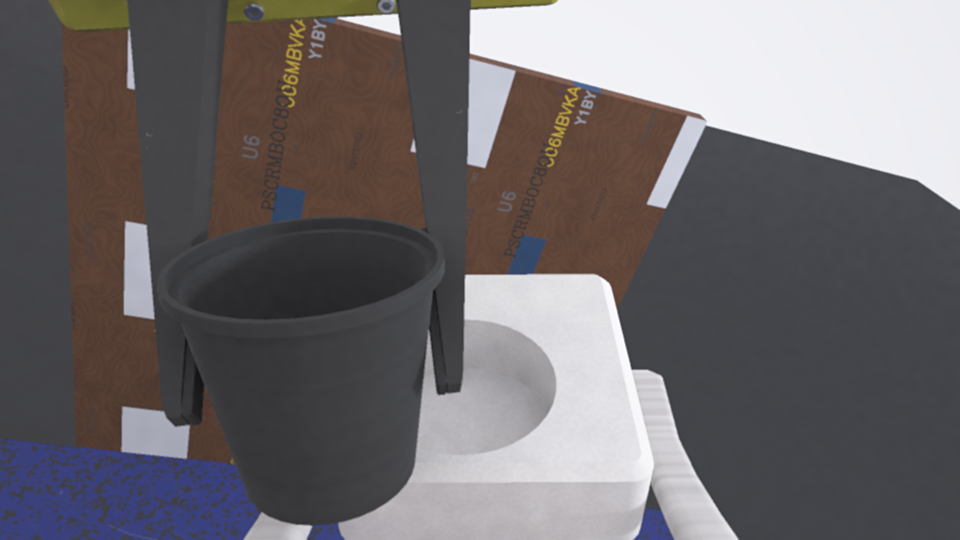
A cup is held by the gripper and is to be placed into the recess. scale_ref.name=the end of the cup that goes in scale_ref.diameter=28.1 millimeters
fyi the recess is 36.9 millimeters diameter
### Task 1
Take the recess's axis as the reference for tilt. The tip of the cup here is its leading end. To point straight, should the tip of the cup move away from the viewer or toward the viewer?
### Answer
away
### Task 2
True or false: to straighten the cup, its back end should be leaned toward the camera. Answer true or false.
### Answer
true
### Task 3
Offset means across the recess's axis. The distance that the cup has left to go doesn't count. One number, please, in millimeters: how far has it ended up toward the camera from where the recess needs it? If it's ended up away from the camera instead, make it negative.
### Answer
+18.8 mm
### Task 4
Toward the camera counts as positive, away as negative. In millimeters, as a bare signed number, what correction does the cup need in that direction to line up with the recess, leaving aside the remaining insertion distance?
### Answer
-18.8
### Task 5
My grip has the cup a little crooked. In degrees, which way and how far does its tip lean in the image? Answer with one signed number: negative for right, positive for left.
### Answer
2°
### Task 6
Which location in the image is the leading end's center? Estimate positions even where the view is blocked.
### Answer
(331, 464)
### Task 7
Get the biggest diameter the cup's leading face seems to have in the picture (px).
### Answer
172 px
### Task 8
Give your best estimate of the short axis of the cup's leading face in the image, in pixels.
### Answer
105 px
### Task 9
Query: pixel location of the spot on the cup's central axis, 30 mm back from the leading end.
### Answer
(312, 304)
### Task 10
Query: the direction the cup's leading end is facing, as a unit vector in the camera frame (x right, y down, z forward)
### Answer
[0.02, 0.92, 0.39]
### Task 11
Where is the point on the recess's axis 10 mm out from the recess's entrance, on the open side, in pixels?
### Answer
(462, 342)
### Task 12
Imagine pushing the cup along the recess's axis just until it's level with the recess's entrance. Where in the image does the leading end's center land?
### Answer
(334, 478)
